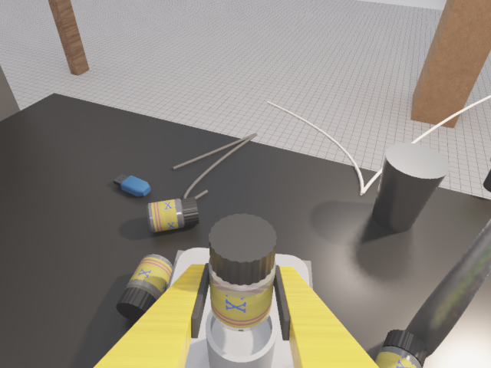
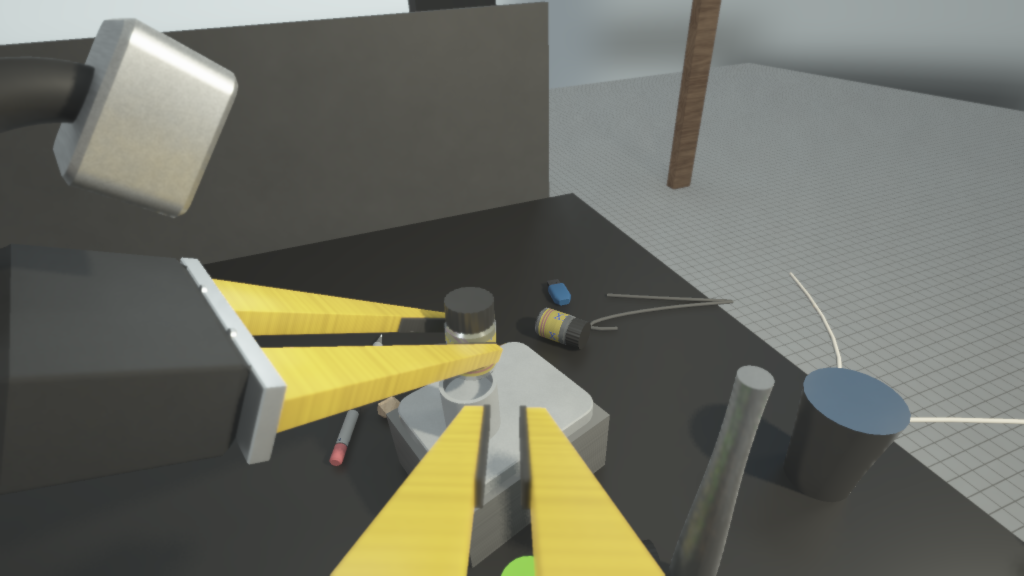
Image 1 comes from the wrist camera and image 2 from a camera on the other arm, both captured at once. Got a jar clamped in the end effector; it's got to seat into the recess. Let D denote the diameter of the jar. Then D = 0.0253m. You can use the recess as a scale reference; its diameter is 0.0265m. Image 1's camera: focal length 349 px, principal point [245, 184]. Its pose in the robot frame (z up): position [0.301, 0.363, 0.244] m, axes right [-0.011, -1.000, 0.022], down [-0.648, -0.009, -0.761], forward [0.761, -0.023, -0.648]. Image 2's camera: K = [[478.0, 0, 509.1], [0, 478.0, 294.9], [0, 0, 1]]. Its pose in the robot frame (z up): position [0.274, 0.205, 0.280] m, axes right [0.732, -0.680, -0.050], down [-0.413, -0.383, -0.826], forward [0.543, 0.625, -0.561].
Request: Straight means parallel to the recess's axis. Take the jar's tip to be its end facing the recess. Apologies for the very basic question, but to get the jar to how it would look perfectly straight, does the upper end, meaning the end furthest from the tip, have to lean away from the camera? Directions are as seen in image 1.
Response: No
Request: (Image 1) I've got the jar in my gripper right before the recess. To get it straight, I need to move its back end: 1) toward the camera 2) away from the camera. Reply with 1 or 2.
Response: 1
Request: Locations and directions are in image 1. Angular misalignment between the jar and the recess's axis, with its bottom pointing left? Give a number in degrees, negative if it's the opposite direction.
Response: 0
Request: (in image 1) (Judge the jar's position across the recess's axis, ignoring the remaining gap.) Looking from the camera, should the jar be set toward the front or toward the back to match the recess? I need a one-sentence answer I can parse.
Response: It should be set toward the front.
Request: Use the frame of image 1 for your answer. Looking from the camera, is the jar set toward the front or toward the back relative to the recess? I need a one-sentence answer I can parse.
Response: It is set toward the back.
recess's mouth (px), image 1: [241, 325]
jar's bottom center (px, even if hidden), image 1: [241, 306]
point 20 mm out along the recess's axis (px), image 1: [242, 299]
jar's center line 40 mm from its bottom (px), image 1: [242, 239]
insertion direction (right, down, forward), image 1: [-0.02, 0.76, 0.65]
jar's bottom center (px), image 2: [472, 366]
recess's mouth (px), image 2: [467, 381]
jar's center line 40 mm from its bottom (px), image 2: [469, 302]
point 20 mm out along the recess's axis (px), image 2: [464, 353]
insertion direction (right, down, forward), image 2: [0.05, 0.83, 0.56]
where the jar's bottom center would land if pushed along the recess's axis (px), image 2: [473, 377]
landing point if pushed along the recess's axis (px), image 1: [240, 315]
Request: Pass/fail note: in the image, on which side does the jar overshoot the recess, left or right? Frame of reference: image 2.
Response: Right
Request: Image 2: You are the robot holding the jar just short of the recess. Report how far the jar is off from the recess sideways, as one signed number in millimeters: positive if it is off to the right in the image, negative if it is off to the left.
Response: +3.4 mm
